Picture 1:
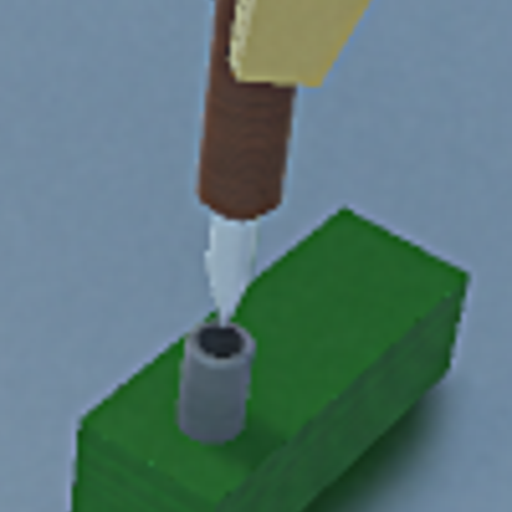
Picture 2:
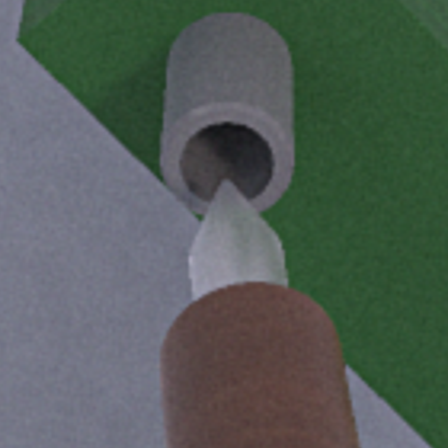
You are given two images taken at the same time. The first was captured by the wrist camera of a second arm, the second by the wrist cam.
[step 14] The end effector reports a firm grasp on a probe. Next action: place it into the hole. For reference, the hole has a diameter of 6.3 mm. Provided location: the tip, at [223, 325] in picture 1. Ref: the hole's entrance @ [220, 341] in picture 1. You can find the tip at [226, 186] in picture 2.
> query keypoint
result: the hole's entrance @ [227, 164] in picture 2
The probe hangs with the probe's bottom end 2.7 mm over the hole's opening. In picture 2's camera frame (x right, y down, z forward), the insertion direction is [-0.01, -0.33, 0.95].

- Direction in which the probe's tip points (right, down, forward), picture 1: [-0.10, 0.84, 0.53]
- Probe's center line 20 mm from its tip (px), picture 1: [239, 193]
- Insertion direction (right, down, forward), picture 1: [-0.11, 0.79, 0.60]
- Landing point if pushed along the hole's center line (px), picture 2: [226, 165]
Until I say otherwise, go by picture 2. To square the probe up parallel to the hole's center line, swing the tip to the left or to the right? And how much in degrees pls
Right, 5 degrees
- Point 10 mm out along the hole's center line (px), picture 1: [229, 281]
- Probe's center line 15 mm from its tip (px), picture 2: [243, 313]
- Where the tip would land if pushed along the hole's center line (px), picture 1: [221, 341]
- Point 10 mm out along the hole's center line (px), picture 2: [225, 243]
